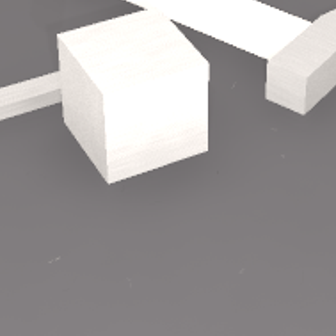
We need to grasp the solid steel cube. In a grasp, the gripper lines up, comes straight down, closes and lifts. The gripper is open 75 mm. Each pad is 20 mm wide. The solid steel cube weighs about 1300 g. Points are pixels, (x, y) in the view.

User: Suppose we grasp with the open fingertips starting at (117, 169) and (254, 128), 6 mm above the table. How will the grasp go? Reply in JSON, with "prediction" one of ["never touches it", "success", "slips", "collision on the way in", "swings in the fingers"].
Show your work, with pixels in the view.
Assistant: Way in: a finger hits the solid steel cube at (101, 78).
Answer: {"prediction": "collision on the way in"}
